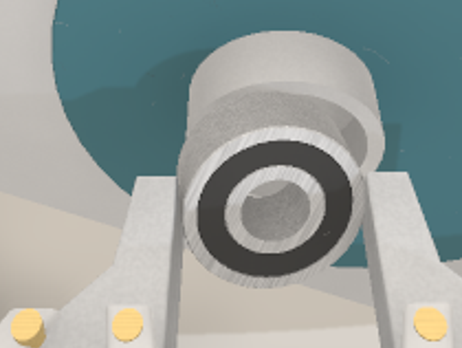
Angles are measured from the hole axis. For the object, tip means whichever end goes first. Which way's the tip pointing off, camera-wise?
Away from the camera.
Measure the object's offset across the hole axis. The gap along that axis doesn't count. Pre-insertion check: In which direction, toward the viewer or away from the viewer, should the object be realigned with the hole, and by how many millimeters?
Away from the viewer, 4 mm
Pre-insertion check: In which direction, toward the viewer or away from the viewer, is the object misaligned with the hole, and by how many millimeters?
Toward the viewer, 4 mm
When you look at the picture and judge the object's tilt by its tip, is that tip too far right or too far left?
The tip is too far left.
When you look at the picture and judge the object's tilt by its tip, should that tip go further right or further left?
The tip should go further right.
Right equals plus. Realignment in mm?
5 mm
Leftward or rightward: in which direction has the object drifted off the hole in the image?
Leftward
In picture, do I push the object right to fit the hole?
Yes
